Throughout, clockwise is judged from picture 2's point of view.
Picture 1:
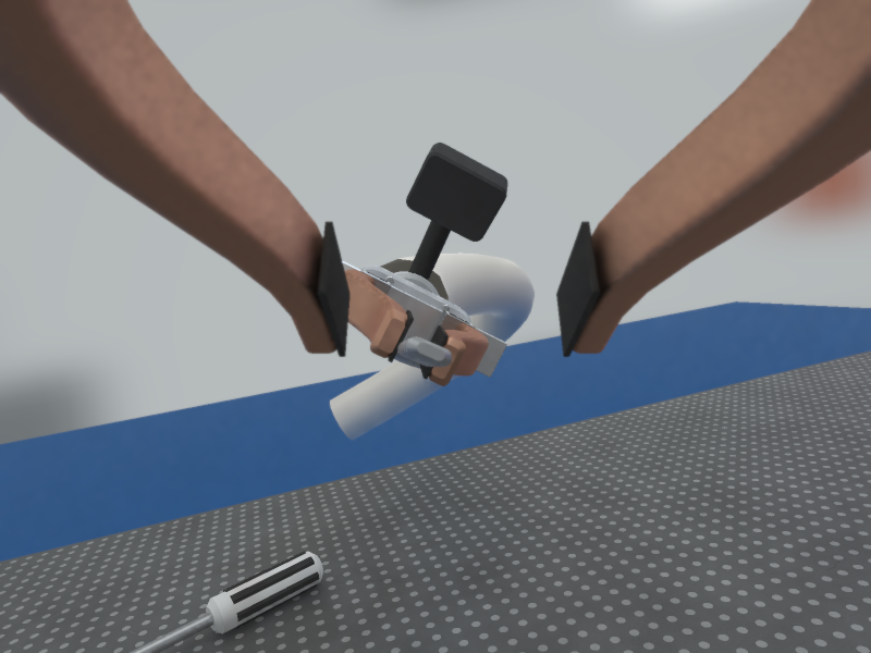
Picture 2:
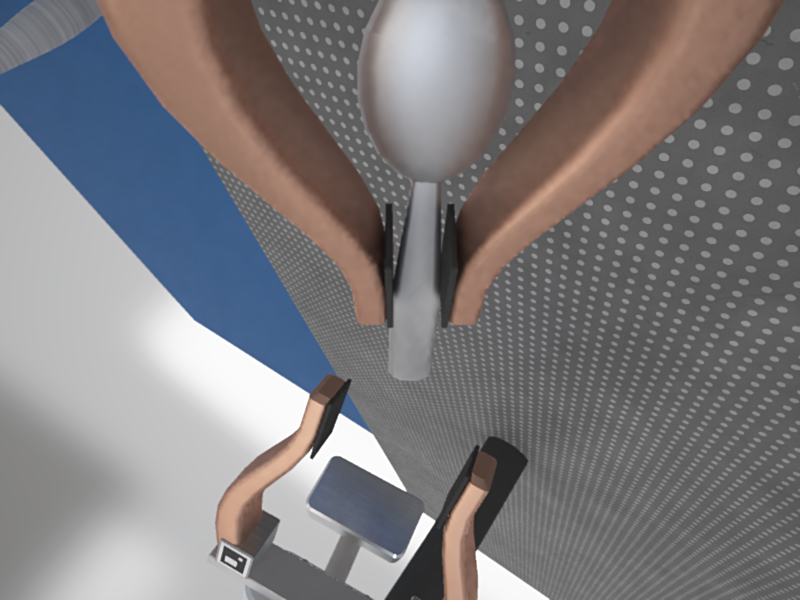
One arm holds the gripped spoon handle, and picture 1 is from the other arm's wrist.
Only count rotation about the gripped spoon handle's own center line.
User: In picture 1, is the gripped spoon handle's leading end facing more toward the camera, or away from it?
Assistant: Toward
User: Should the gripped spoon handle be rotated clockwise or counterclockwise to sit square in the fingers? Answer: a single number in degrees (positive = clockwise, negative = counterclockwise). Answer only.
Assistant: -3
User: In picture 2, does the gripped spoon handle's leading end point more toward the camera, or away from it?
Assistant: Away
